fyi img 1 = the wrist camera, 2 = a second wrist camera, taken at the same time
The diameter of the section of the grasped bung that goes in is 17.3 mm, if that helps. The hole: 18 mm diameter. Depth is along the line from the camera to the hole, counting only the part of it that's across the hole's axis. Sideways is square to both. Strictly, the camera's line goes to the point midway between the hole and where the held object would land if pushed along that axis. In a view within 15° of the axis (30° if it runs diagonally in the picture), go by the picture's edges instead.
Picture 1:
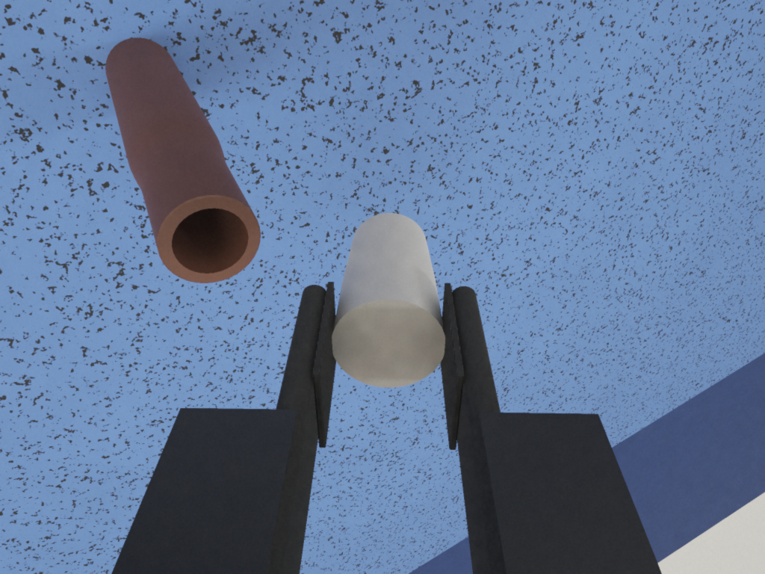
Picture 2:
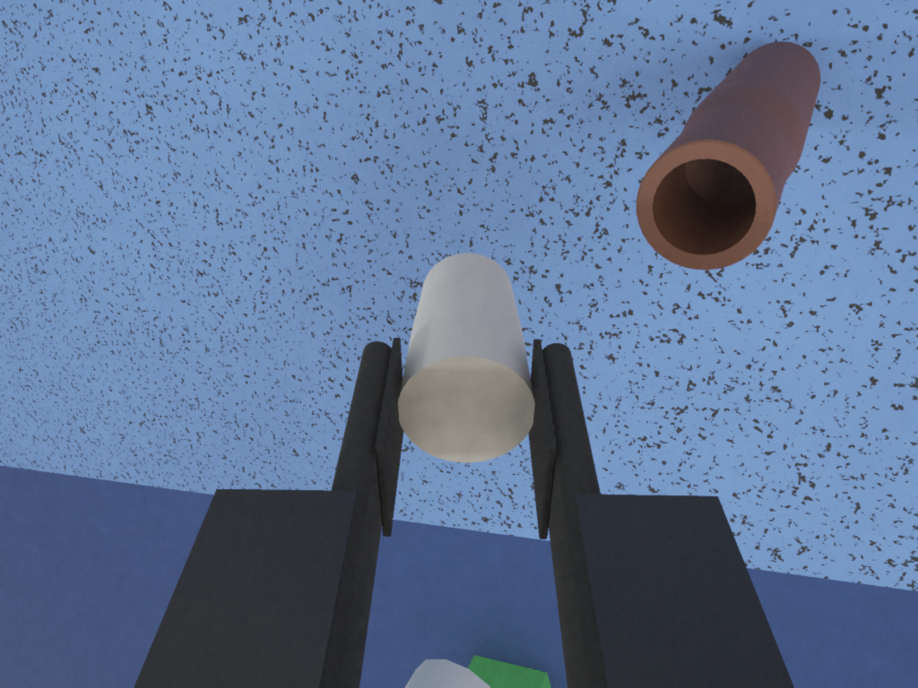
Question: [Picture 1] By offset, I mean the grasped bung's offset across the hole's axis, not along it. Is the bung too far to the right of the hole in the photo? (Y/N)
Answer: Y
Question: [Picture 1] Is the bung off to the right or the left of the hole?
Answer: It's off to the right.
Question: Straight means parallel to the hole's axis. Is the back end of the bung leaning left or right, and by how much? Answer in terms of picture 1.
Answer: Left, 22.4°
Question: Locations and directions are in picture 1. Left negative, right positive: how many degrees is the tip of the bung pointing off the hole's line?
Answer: 22.4°
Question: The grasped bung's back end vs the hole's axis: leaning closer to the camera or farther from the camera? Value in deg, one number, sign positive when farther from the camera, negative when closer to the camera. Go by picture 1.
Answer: -13.5
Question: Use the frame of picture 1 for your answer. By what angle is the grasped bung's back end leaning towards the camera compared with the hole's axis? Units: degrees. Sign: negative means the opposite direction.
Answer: 13.5
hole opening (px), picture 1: [211, 241]
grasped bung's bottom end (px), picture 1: [389, 246]
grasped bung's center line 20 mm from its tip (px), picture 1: [388, 303]
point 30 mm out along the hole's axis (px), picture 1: [241, 316]
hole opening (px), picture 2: [702, 208]
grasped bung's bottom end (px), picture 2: [467, 293]
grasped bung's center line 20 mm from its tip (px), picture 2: [466, 361]
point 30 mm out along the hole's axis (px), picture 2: [667, 268]
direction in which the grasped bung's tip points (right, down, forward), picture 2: [0.02, -0.57, 0.82]
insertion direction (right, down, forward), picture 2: [0.45, -0.45, 0.77]
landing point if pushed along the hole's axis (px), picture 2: [536, 231]
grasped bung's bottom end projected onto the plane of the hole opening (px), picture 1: [332, 178]
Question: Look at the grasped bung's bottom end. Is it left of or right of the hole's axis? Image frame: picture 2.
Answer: left
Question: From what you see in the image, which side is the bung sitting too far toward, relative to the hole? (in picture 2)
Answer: The left
